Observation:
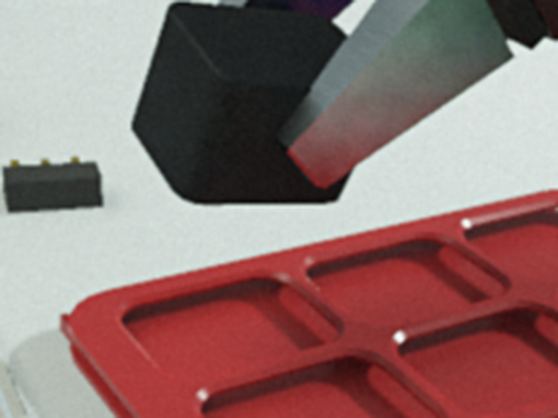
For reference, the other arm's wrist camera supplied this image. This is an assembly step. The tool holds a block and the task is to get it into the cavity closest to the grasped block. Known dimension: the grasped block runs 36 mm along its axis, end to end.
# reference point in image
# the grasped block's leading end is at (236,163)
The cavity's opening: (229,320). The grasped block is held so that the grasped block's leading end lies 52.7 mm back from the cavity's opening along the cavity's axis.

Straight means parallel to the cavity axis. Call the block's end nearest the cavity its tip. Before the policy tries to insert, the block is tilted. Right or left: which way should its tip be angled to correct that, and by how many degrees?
Right, 16 degrees

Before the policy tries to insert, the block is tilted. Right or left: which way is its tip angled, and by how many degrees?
Left, 16 degrees

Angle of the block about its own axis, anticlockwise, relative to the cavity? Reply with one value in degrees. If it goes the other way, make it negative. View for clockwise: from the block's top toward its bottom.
0

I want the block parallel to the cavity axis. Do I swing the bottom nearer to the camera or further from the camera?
Nearer

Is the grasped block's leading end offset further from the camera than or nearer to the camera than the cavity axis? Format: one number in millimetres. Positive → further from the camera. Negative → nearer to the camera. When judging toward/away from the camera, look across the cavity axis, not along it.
-0.9
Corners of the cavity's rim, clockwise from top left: (109,306), (275,267), (351,333), (175,381)
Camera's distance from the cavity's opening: 34.1 cm
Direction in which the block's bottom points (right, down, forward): [-0.33, 0.65, 0.68]
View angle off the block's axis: 61°
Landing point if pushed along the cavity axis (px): (225,321)
